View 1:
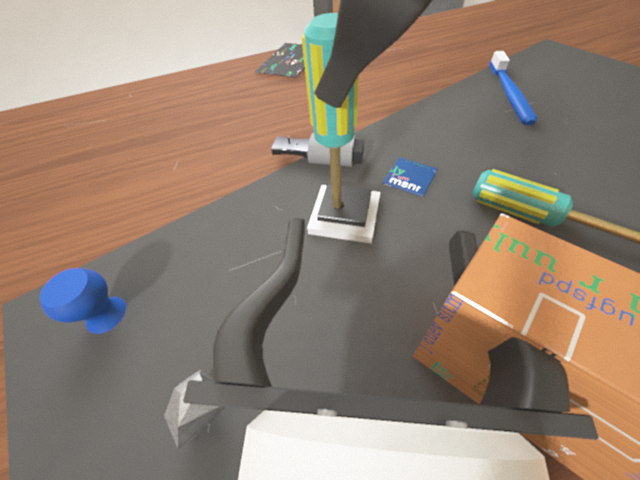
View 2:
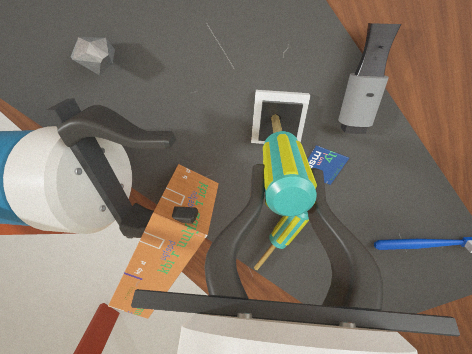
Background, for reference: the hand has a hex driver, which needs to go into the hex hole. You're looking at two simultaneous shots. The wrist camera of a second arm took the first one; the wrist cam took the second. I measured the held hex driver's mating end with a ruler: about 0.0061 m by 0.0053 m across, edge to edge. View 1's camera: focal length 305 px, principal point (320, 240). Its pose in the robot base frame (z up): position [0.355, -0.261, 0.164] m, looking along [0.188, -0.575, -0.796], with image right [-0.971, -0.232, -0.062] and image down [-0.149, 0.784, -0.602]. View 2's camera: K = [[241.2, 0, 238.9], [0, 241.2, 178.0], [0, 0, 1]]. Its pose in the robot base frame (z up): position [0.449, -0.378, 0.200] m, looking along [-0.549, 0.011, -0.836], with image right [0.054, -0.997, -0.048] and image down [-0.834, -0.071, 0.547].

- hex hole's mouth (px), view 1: (338, 205)
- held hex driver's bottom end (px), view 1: (337, 205)
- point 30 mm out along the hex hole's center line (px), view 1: (338, 170)
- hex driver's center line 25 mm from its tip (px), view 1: (335, 177)
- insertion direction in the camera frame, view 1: [0.06, 0.60, 0.80]
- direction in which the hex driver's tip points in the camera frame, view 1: [0.07, 0.59, 0.80]
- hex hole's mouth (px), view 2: (275, 119)
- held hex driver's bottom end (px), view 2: (275, 117)
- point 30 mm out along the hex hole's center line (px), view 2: (279, 133)
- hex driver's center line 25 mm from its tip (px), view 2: (277, 129)
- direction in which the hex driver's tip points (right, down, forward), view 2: [0.06, -0.54, 0.84]
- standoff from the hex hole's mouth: 0 mm
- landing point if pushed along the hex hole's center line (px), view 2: (275, 117)
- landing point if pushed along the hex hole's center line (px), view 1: (337, 205)
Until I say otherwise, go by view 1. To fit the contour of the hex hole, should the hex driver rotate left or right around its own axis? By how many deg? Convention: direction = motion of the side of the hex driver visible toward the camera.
Hard to tell from this view: somewhere between 11° left and 19° right. A closer look or another angle would help.
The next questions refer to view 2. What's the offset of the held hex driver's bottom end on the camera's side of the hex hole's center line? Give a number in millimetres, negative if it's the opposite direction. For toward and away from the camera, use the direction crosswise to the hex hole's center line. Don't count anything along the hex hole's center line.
+1
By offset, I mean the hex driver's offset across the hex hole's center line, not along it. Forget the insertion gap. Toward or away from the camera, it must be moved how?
Away from the camera
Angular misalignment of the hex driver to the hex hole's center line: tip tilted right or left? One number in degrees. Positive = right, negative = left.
0
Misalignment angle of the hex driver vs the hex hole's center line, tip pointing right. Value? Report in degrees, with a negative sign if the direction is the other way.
0
